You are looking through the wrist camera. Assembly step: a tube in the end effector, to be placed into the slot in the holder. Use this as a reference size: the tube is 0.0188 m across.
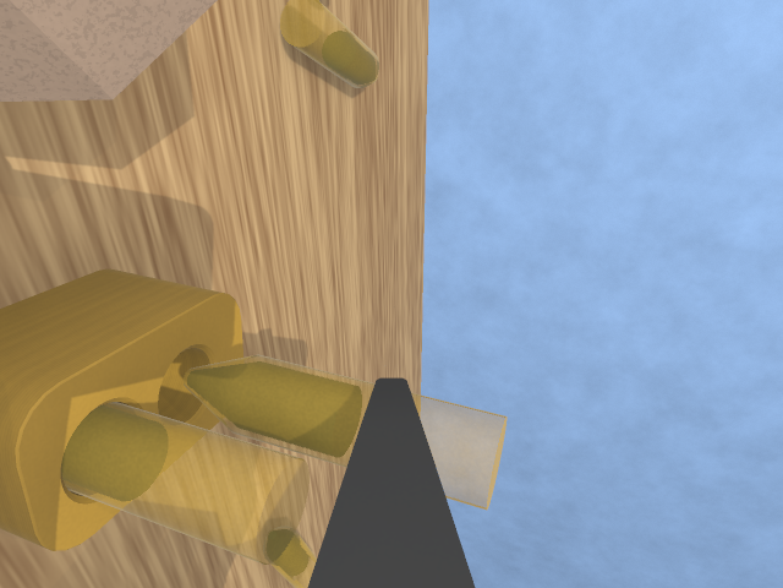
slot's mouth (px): [190, 387]
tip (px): [189, 377]
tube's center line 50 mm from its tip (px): [380, 430]
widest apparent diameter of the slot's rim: 82 px
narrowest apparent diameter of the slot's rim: 46 px
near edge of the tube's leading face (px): [184, 376]
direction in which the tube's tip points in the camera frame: [-0.94, -0.18, 0.30]
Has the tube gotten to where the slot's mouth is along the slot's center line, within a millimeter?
yes
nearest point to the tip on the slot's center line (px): [190, 387]
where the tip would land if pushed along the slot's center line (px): [189, 377]
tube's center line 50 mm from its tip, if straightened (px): [380, 429]
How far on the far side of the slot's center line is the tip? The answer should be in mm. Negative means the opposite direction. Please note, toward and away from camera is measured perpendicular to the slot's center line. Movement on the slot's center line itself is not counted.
-1.7
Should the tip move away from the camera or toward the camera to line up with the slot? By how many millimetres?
away, 1.7 mm
